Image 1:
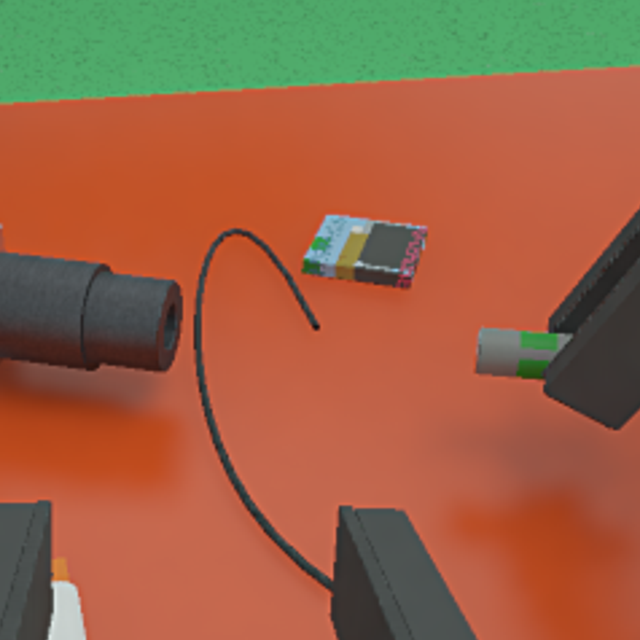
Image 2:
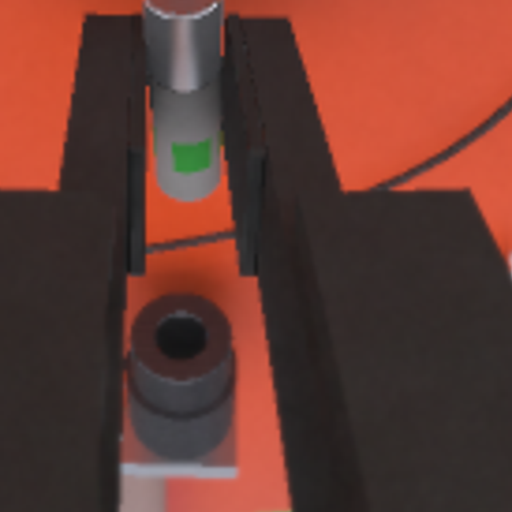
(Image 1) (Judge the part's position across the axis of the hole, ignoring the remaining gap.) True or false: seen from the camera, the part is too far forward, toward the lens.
True
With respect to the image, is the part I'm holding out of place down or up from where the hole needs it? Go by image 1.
up
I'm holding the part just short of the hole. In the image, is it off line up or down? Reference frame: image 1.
up
